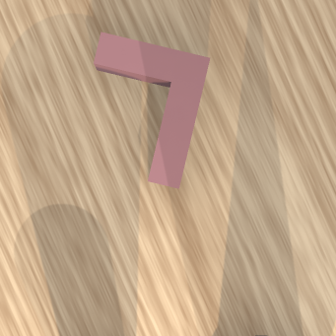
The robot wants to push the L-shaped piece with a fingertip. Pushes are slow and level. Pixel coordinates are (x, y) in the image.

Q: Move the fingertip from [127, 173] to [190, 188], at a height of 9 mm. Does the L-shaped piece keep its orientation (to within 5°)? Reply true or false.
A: false
